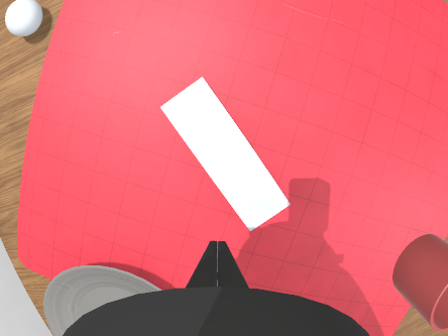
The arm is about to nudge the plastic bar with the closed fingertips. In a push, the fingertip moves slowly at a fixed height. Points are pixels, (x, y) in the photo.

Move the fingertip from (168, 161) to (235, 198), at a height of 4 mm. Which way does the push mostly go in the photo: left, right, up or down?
right

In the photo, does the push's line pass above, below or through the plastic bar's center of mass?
Below it

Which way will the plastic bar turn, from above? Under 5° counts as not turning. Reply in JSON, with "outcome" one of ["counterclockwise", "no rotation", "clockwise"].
{"outcome": "counterclockwise"}
